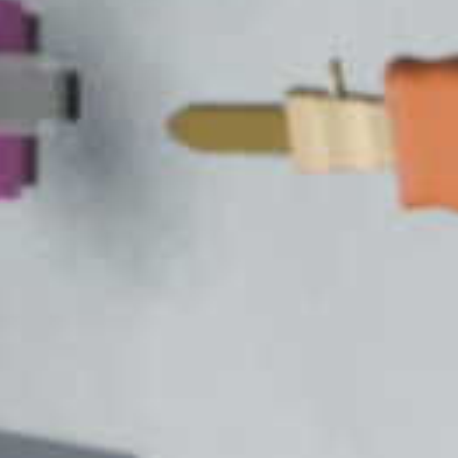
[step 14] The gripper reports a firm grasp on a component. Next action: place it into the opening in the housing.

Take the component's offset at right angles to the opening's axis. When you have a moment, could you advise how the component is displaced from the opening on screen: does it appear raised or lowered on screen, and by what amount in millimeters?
Lowered, 2.9 mm
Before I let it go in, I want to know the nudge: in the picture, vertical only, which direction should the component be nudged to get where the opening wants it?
Up
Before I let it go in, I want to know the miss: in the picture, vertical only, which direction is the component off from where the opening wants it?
Down
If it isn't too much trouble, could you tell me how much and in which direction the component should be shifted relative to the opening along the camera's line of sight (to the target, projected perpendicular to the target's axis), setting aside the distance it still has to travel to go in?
1.6 mm away from the camera
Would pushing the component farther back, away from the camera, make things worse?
No
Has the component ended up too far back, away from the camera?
No
